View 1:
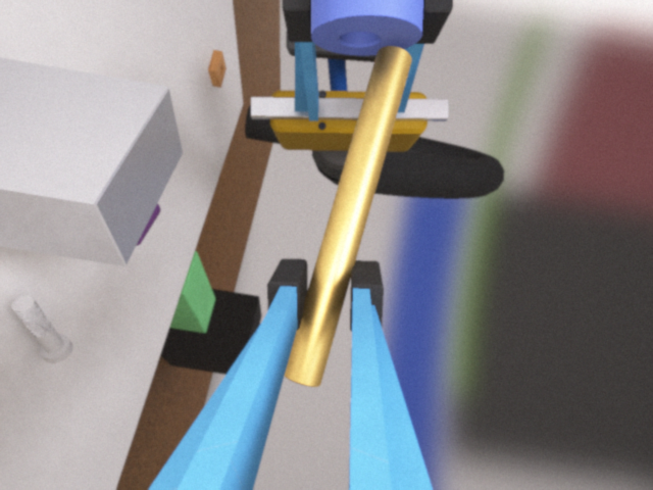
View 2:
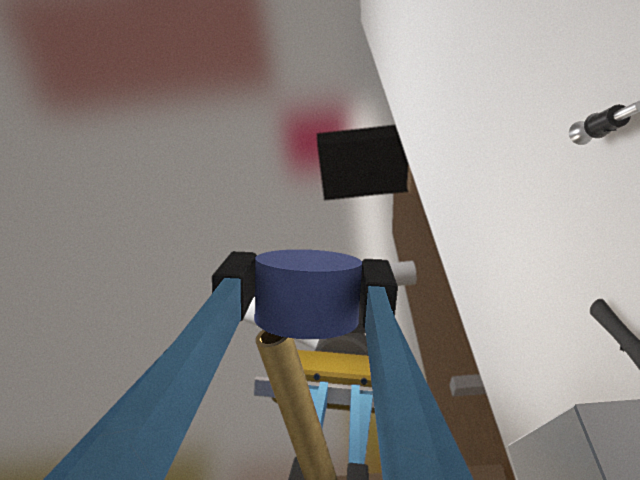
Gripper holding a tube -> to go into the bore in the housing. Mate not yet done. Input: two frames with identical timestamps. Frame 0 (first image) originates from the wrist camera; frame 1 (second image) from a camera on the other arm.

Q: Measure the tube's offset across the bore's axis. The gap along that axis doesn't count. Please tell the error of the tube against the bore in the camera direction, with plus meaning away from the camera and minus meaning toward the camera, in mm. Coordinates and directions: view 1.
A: +6 mm
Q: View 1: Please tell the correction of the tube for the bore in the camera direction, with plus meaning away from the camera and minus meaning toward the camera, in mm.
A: -6 mm
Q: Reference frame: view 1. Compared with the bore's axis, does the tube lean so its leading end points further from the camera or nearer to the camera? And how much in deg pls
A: Further, 16.1°
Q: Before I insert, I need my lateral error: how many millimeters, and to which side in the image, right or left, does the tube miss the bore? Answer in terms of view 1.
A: 12 mm, right
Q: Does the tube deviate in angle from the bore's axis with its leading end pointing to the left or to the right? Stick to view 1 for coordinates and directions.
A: Right
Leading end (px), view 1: [394, 57]
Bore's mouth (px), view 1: [359, 39]
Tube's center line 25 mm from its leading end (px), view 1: [375, 122]
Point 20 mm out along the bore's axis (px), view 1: [357, 100]
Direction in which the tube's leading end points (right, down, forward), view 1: [0.28, -0.95, 0.11]
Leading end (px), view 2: [273, 335]
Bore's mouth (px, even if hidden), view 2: [311, 320]
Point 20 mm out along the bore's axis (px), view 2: [309, 373]
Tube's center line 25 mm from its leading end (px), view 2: [291, 390]
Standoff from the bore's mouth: 4 mm
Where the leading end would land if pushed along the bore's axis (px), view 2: [273, 323]
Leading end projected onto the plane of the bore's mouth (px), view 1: [394, 45]
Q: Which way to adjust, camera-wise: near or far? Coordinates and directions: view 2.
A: Far.
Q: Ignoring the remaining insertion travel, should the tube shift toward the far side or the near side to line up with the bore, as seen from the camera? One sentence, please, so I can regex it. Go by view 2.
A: It should shift toward the far side.
